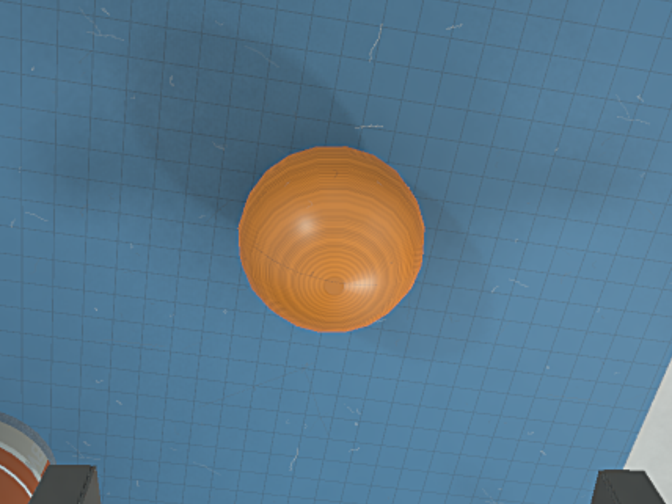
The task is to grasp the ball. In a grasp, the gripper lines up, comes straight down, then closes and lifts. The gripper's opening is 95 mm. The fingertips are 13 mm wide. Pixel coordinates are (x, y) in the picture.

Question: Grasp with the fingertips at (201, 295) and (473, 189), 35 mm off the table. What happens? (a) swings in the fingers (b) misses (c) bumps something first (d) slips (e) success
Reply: e
